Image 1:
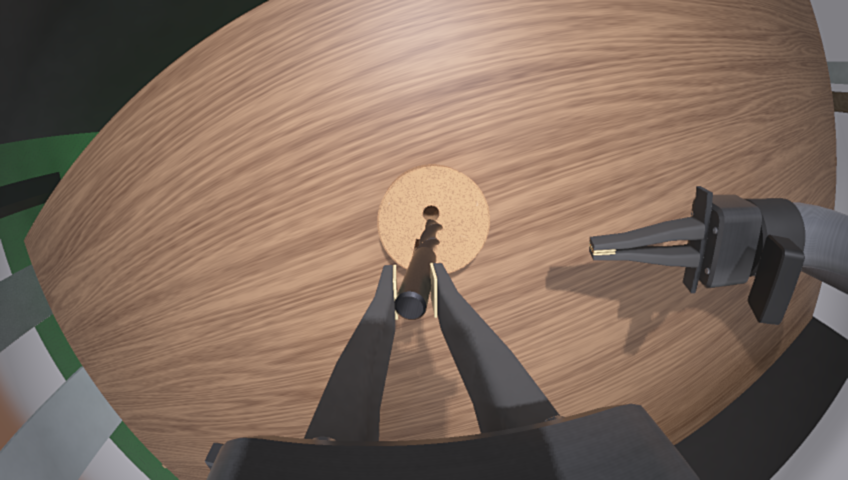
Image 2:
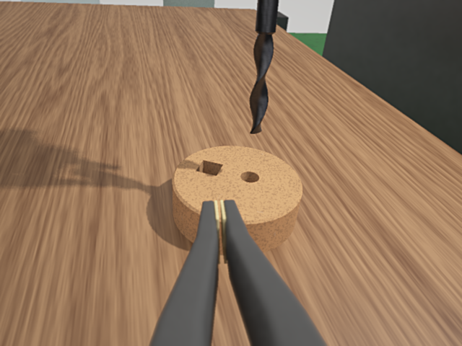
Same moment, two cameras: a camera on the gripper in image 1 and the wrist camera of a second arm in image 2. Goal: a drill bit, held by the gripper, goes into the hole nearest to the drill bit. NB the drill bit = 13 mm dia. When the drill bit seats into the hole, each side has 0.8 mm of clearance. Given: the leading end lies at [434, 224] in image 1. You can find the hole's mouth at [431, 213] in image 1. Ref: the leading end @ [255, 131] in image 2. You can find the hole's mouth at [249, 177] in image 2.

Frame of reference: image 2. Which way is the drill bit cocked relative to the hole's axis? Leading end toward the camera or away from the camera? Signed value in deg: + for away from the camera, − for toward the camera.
-9
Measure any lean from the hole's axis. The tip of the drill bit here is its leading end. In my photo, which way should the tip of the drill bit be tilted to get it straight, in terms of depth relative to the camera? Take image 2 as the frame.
Away from the camera
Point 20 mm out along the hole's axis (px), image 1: [432, 218]
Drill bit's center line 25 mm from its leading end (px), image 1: [431, 235]
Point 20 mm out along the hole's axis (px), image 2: [252, 154]
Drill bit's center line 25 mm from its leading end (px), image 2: [259, 96]
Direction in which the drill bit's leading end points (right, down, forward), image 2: [-0.06, 0.90, 0.43]
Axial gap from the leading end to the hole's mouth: 39 mm
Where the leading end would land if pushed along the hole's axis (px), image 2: [250, 177]
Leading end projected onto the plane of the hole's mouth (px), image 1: [431, 213]
